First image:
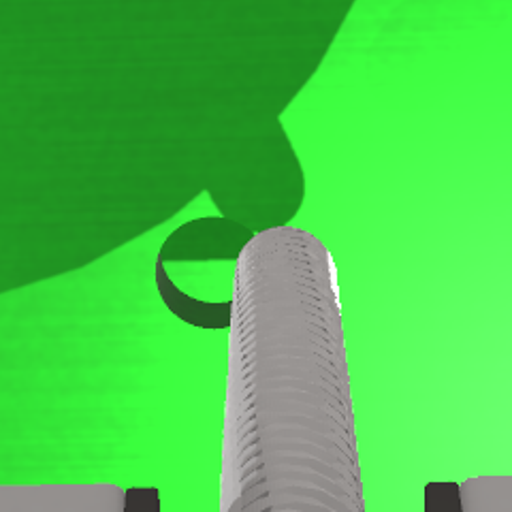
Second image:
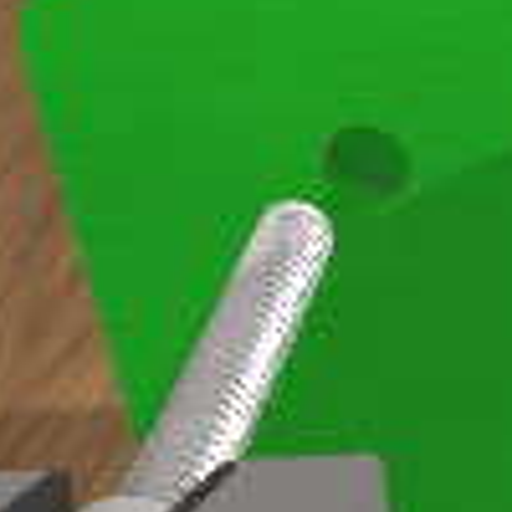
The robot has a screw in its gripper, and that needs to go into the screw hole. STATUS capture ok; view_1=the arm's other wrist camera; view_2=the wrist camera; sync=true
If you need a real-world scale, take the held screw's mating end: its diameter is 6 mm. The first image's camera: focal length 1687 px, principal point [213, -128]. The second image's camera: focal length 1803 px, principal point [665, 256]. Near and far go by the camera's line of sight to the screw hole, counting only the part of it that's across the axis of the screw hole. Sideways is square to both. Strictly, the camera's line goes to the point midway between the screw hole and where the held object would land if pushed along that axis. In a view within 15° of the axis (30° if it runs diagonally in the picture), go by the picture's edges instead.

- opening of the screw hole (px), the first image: [212, 273]
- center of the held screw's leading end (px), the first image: [284, 273]
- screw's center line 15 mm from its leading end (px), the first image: [287, 372]
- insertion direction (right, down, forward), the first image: [0.03, -0.09, 1.00]
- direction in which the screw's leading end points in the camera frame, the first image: [0.03, -0.09, 1.00]
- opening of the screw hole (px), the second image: [366, 166]
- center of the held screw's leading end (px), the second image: [297, 232]
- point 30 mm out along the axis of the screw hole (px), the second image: [275, 373]
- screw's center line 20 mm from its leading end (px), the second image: [229, 375]
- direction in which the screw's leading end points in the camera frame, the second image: [0.06, -0.50, 0.86]
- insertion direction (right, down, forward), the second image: [0.06, -0.50, 0.86]
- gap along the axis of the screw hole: 6.7 mm
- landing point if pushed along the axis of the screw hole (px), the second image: [317, 192]
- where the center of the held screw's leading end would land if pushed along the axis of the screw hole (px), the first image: [283, 238]

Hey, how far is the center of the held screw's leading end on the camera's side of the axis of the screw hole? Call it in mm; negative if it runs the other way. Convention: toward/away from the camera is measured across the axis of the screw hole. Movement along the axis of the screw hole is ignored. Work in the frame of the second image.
-4.2

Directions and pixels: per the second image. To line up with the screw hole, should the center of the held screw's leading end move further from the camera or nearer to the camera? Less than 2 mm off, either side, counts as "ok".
nearer

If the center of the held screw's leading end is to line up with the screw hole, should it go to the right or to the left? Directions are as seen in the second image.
right
